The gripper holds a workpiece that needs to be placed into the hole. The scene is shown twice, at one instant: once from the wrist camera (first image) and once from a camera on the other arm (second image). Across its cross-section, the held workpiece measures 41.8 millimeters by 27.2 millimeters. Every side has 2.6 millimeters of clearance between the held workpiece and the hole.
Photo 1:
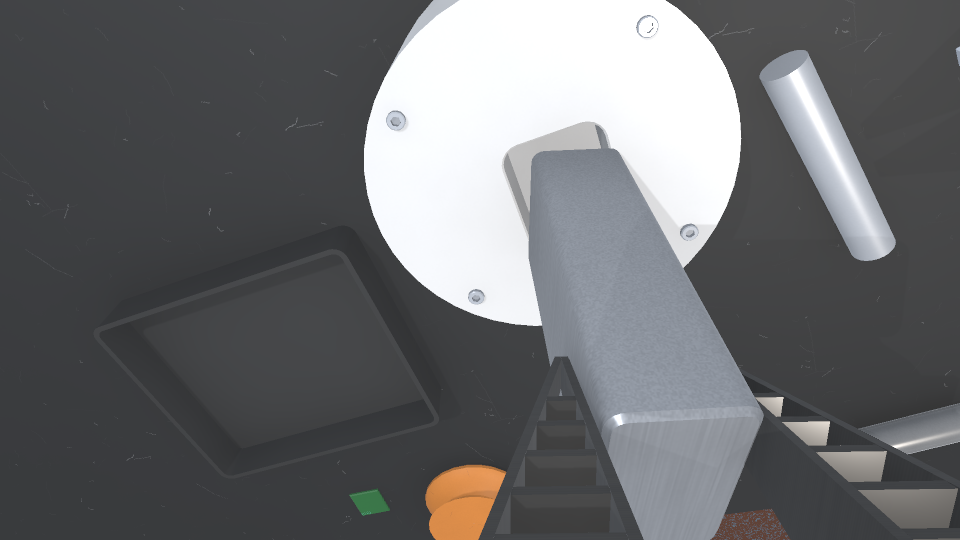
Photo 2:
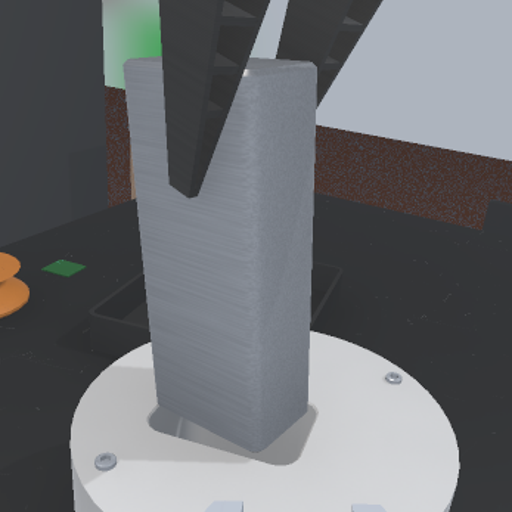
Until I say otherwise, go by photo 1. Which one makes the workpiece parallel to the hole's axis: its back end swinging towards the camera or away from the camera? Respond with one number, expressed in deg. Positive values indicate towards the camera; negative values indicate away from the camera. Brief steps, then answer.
If it were straight, the workpiece would be seen about 28° from end-on
It's seen about 33° from end-on
Its back end leans 33 - 28 = 5° away from the camera, so its tip points towards the camera
Answer: 5
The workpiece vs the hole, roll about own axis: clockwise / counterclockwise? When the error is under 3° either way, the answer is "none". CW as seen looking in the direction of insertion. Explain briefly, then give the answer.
Across its tip, its midline runs from (532, 209) to (609, 206)
Matched to the hole, that would run from (534, 220) to (608, 195)
So it's rolled about 19° clockwise
Answer: Clockwise
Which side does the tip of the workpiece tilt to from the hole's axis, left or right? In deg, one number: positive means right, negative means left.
-1
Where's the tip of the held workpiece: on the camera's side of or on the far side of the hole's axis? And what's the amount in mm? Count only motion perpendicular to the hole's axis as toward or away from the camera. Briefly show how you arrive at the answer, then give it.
Photo 1: tip at (571, 208), hole at (569, 201)
Photo 2: tip at (232, 407), hole at (235, 414)
Let g be the gap along the axis, d the offset away from photo 1's camera, and s the offset to the right in photo 1
s ≈ 0.0 mm
In photo 1 it looks 2.1 mm out along the axis: 0.45 g + 0.89 d = 2.1
In photo 2 it looks 2.0 mm out along the axis: 0.79 g + 0.2 d - 0.57 s = 2.0
Solving: g = 2.2 mm, d = 1.2 mm
Answer: Far side, 1.2 mm
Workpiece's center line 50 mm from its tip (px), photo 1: (605, 308)
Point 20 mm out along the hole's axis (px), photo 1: (578, 231)
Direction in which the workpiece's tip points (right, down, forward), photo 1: [-0.05, -0.60, 0.80]
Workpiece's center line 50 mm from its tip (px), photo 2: (226, 258)
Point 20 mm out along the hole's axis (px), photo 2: (239, 360)
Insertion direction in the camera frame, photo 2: [-0.10, 0.90, 0.43]
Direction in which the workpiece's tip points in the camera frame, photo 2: [-0.01, 0.90, 0.43]
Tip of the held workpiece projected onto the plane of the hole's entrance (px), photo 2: (231, 413)
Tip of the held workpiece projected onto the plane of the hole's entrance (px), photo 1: (570, 205)
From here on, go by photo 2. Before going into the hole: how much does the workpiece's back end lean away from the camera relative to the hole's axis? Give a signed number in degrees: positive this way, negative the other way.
0
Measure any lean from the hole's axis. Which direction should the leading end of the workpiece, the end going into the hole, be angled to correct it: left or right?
left
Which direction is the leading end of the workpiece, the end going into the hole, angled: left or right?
right
